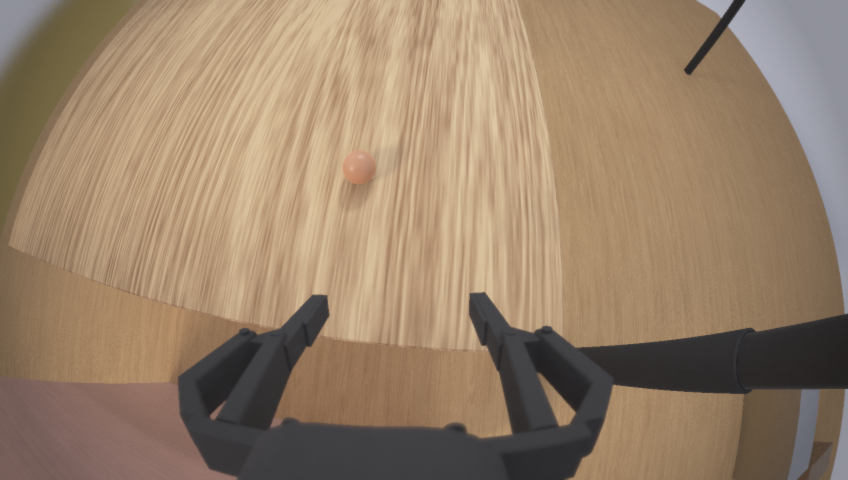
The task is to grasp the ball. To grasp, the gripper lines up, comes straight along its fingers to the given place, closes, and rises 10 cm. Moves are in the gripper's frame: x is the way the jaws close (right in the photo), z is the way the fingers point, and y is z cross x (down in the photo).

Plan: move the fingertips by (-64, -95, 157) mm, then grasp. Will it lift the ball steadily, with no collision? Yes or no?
No

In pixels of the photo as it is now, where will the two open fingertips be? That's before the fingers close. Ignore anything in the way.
(304, 154) and (377, 150)

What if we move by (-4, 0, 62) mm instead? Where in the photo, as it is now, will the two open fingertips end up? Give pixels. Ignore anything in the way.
(345, 271) and (449, 270)

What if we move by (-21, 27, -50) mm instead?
(268, 396) and (435, 404)

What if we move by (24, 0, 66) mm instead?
(383, 270) and (486, 268)

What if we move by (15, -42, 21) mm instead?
(357, 221) and (490, 219)
